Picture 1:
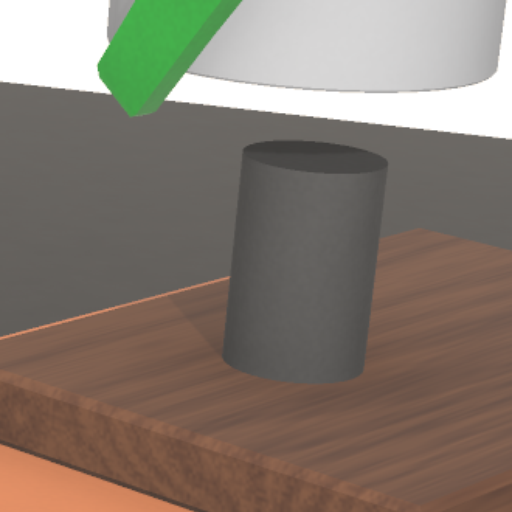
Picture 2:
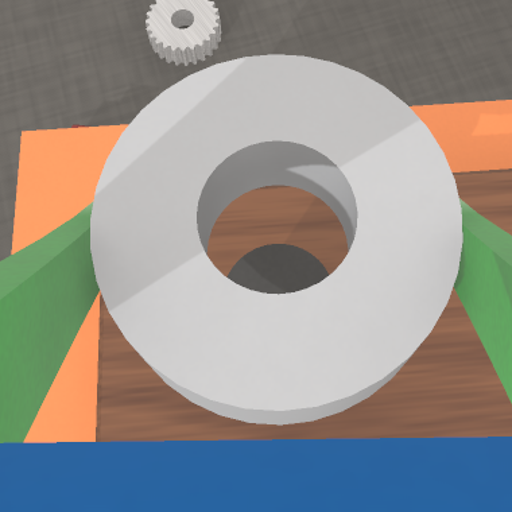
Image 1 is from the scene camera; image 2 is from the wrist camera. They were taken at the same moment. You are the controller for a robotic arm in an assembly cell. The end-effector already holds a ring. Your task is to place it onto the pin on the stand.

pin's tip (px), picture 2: [278, 298]

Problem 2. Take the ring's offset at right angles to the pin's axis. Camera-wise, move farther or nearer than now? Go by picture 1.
Nearer
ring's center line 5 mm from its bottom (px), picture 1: [304, 9]
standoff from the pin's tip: 11.4 mm
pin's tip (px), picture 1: [315, 156]
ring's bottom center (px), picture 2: [277, 251]
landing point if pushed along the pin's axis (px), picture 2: [278, 273]
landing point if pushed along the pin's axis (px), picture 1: [289, 150]
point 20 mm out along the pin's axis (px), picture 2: [277, 259]
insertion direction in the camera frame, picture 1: [-0.06, 0.94, 0.33]

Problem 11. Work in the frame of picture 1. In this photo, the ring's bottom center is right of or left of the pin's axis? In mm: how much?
left, 3.0 mm

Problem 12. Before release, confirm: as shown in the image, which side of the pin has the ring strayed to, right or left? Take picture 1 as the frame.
Left
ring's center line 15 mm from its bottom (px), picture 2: [277, 214]
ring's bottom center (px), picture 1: [300, 52]
